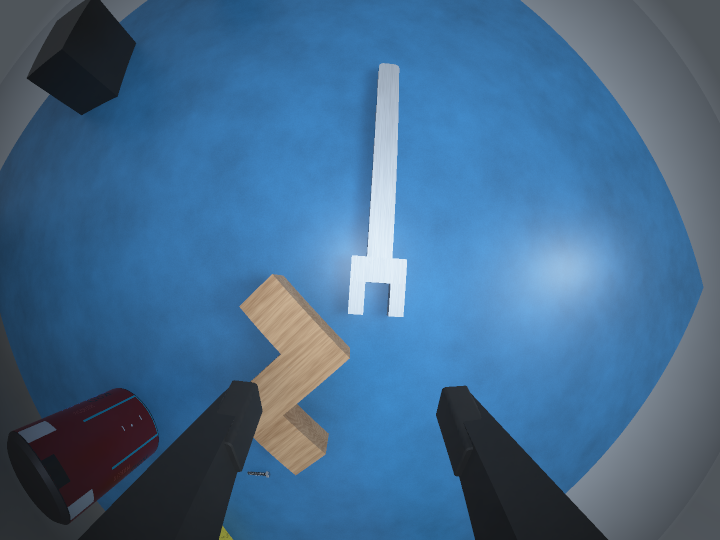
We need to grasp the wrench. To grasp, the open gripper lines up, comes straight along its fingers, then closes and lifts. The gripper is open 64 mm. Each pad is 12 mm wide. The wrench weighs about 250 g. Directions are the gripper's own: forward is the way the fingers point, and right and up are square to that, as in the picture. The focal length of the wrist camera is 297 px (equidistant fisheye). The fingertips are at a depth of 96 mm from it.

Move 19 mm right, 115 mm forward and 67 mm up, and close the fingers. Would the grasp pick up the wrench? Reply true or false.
true

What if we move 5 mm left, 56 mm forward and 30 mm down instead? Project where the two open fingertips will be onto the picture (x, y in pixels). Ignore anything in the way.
[285, 371] and [398, 374]

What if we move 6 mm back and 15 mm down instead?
[263, 436] and [434, 440]
